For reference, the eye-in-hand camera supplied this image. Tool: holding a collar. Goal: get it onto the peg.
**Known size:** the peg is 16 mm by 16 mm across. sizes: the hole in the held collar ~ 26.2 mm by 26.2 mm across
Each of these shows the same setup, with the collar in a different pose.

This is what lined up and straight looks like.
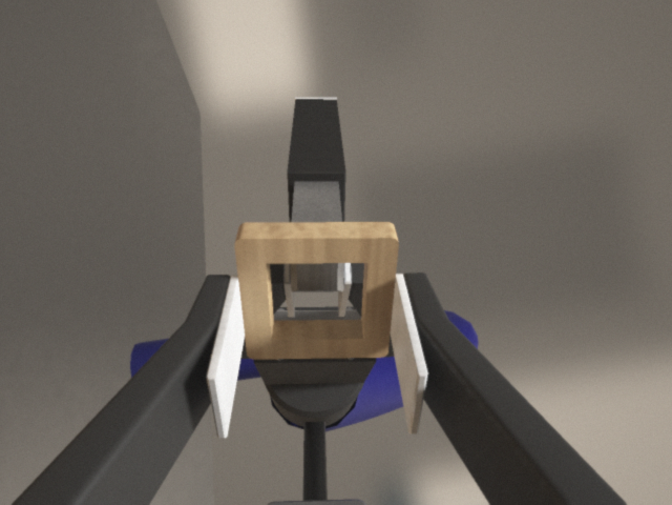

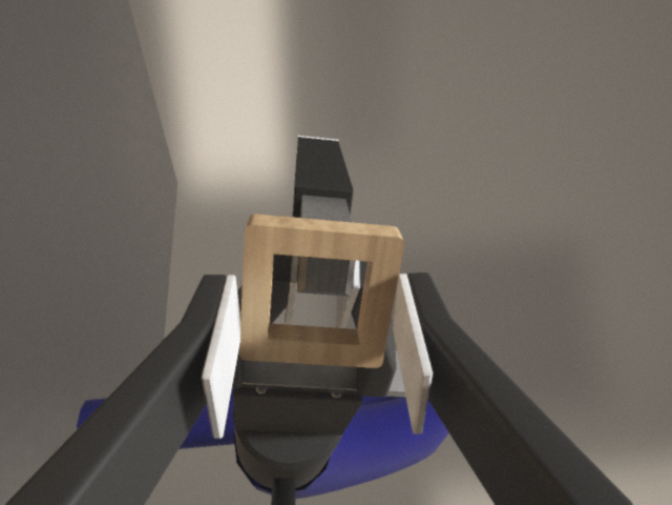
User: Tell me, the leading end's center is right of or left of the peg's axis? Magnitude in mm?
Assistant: left, 2.9 mm
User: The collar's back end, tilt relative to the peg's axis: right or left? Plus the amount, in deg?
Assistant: 0°
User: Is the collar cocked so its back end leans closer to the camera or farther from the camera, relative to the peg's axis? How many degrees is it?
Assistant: 0°
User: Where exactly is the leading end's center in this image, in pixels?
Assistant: (317, 287)
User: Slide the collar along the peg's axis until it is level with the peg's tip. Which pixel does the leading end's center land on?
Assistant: (317, 285)

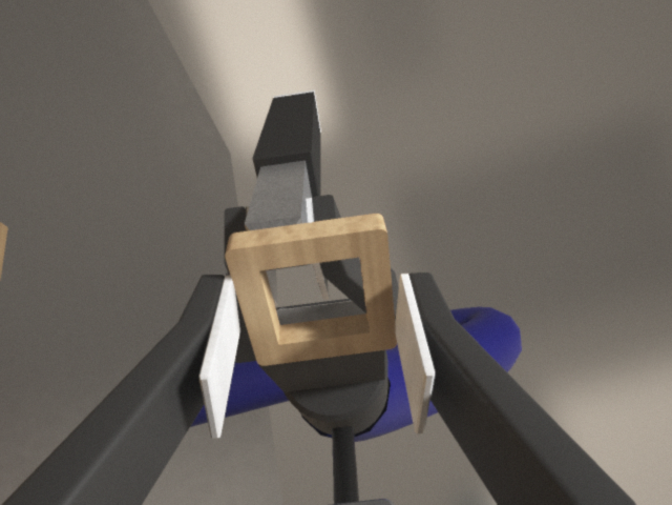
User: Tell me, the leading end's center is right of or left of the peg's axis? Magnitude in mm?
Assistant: right, 11.6 mm
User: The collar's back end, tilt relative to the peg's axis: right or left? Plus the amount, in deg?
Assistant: right, 2°
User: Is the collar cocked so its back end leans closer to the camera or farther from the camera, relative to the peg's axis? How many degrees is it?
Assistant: farther, 3°
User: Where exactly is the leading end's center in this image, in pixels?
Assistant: (316, 284)
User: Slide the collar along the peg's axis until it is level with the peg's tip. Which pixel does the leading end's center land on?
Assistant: (316, 277)

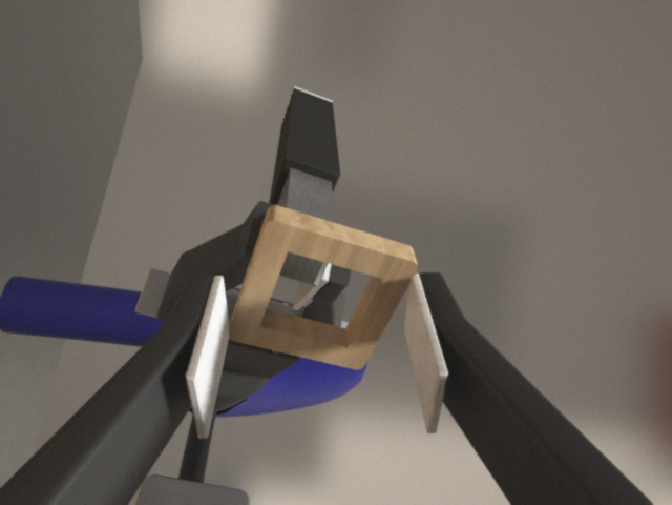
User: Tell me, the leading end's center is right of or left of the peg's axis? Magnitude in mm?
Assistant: right, 5.1 mm
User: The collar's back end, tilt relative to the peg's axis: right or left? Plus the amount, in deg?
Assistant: 0°
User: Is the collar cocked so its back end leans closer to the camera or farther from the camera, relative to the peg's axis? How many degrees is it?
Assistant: 0°
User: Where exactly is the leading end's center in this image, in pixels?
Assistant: (319, 284)
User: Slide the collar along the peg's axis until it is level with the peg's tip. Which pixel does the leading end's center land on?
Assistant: (318, 266)
